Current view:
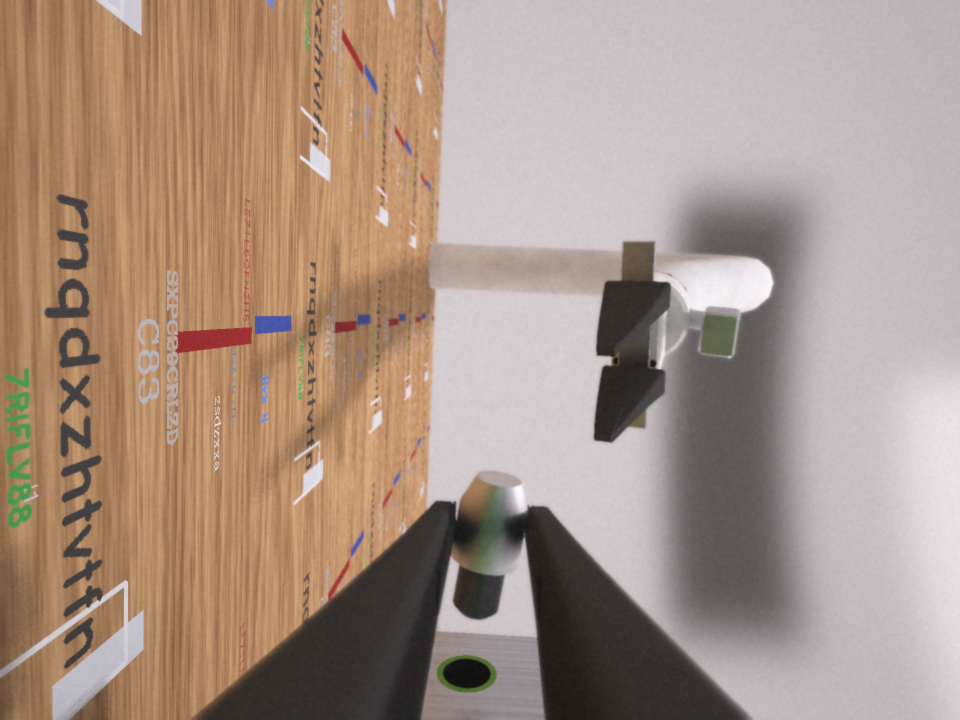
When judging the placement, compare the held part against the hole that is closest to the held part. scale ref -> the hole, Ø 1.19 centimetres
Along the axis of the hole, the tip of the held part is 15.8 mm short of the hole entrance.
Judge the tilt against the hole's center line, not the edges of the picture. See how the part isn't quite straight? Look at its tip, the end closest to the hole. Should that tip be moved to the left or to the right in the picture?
Right
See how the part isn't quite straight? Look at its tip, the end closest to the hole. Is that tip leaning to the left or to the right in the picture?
Left
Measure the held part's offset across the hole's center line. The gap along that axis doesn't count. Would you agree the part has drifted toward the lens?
No
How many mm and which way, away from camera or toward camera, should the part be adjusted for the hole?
0.7 mm toward the camera.
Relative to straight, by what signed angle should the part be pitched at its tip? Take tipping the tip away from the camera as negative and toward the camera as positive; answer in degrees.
+3°
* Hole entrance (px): (466, 673)
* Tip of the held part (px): (474, 610)
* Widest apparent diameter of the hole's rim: 48 px
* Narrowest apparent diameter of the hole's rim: 30 px
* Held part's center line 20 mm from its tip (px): (488, 534)
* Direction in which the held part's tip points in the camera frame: [-0.18, 0.98, 0.12]
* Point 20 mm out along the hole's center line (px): (470, 594)
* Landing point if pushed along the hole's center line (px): (471, 671)
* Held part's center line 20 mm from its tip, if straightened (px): (478, 531)
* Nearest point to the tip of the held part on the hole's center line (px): (469, 611)
